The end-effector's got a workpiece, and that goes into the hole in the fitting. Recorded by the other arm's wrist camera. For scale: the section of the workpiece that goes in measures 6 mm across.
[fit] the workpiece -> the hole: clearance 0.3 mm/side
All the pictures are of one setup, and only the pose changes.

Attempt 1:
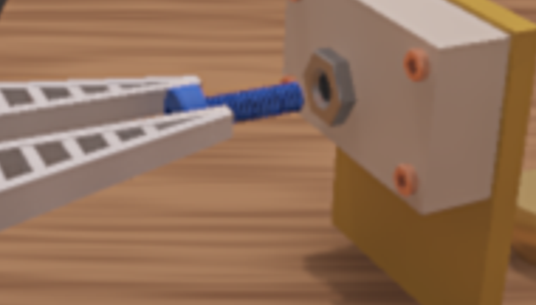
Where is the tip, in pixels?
[297, 96]

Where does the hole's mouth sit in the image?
[320, 88]

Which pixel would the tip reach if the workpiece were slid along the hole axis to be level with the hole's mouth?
[391, 80]

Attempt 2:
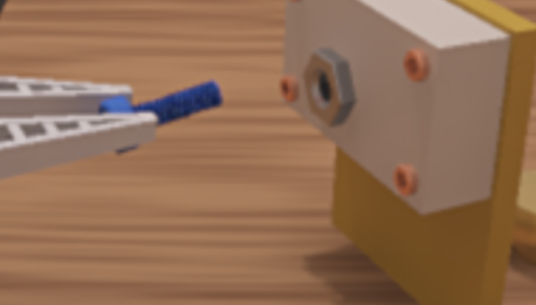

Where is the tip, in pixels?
[216, 93]

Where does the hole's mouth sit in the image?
[320, 88]

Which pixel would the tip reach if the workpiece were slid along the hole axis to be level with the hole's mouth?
[313, 76]

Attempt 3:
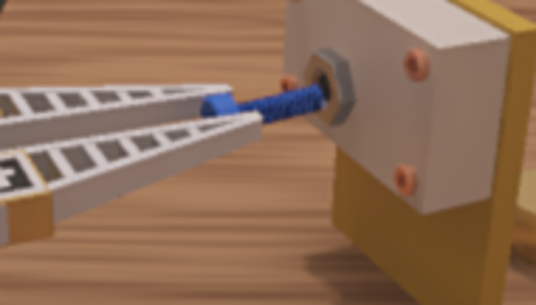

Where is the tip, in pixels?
[317, 98]

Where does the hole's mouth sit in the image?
[320, 88]

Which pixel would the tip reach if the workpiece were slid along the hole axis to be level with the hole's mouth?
[331, 95]
